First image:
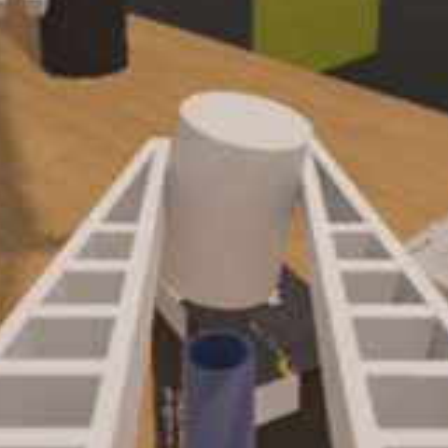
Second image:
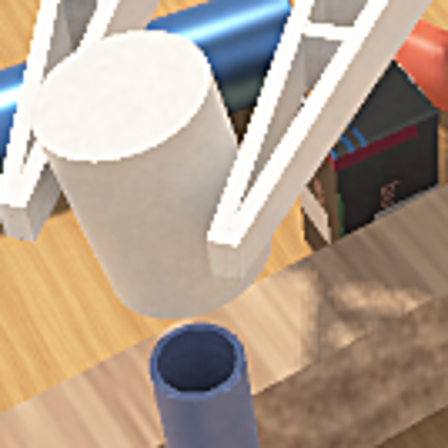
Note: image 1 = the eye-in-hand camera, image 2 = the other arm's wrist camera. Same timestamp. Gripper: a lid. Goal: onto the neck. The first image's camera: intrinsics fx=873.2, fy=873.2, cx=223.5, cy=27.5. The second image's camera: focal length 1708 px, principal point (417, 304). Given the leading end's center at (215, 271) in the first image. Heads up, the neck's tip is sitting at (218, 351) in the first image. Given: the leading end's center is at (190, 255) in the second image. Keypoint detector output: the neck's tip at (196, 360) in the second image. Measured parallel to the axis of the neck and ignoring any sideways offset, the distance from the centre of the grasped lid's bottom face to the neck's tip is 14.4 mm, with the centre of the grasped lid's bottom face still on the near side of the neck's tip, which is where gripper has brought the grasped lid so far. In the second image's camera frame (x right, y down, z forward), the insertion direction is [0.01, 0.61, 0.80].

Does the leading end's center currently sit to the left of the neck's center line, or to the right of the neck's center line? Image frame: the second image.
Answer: right
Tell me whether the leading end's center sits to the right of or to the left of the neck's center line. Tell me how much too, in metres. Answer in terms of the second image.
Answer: 0.0014 m right
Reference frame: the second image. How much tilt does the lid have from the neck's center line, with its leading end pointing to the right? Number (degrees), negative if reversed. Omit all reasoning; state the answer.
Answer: 9
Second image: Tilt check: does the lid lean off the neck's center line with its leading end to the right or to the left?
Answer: right
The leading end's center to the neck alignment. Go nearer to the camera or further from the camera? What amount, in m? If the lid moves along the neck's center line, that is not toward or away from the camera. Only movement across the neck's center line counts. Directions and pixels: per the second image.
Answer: 0.0023 m nearer
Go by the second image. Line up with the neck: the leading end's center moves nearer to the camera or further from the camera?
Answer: nearer
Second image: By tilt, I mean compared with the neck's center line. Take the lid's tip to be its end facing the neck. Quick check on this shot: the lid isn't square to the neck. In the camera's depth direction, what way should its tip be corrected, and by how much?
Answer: Away from the camera, 5°
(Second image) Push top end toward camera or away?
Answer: toward
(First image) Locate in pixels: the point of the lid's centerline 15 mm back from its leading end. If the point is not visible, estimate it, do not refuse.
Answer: (236, 170)
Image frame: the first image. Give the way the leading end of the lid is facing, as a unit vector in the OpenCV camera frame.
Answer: [-0.18, 0.94, 0.29]
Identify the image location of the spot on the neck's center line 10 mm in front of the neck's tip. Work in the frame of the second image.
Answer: (185, 303)
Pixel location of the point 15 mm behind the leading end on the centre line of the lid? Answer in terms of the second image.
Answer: (144, 150)
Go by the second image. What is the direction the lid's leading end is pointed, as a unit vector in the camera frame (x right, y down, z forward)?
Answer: [0.19, 0.63, 0.75]
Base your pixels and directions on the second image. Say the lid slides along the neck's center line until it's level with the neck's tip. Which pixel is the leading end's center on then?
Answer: (206, 341)
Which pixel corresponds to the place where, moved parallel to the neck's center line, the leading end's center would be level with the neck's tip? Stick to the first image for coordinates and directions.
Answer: (216, 363)
